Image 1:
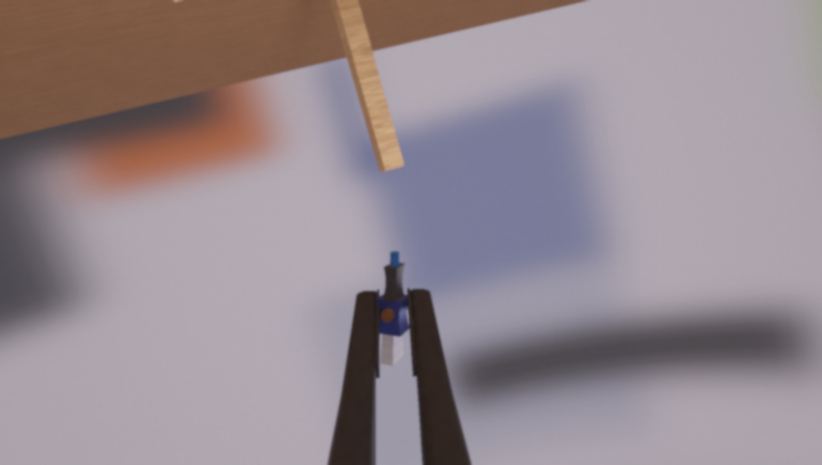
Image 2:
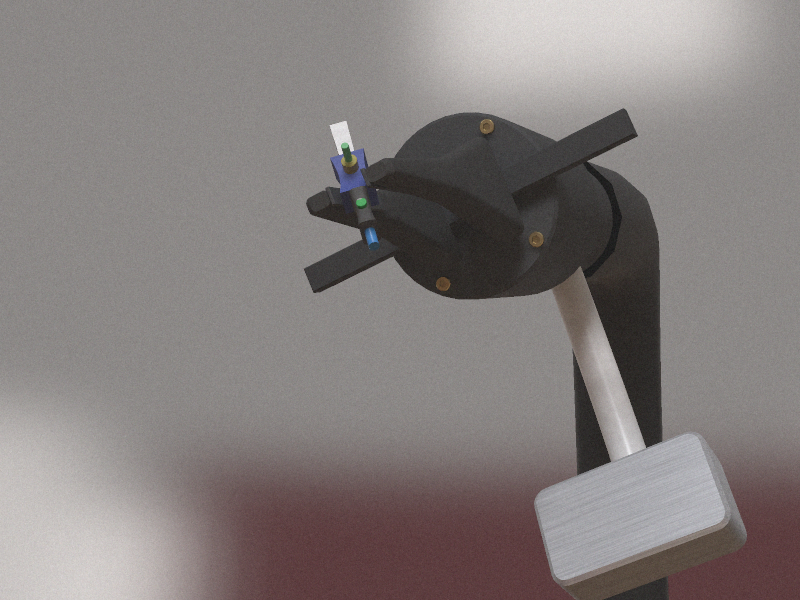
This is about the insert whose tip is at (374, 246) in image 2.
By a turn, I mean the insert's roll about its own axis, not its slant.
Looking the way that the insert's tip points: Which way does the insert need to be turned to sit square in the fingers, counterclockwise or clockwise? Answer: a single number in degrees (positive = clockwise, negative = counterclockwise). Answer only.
23
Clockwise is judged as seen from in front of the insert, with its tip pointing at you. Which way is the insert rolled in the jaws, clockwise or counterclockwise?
clockwise
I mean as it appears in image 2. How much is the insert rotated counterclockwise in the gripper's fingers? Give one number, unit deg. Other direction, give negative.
-23
